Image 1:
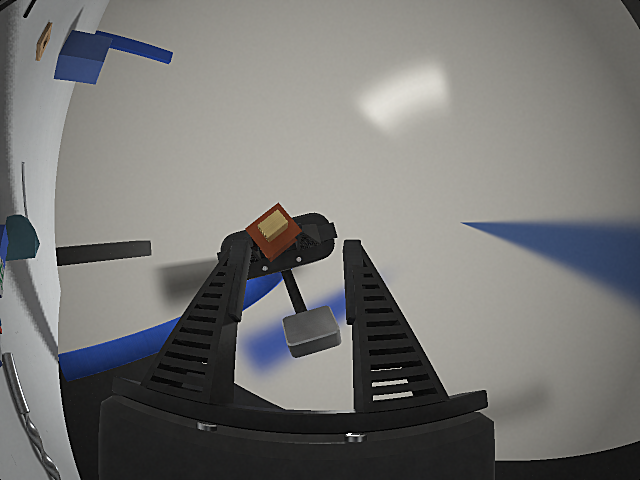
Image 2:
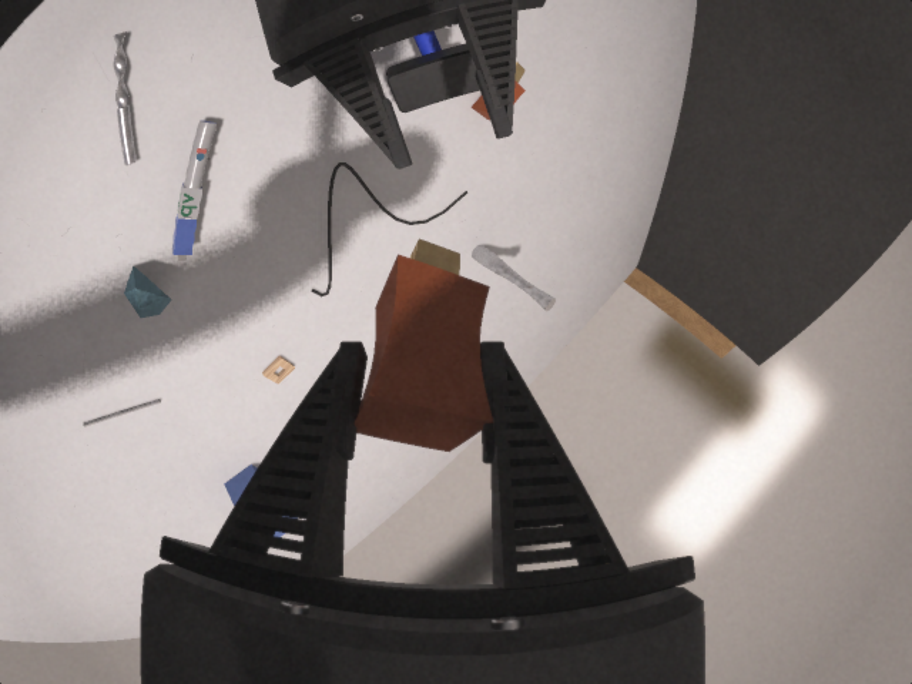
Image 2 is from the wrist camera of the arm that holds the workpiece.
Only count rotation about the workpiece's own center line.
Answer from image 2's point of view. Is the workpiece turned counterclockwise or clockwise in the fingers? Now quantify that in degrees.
Clockwise, 24.6°

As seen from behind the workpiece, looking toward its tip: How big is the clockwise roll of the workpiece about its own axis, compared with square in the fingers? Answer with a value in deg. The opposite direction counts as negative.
+24.6
